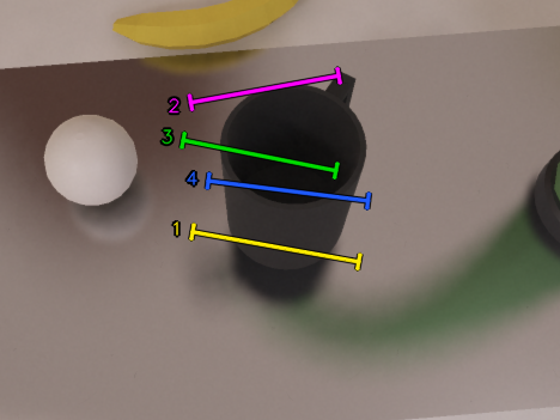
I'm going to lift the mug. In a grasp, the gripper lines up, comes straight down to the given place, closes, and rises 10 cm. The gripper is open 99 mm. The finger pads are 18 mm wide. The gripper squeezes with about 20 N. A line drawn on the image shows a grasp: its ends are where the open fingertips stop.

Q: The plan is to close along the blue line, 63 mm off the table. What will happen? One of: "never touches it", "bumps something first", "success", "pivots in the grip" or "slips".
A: success
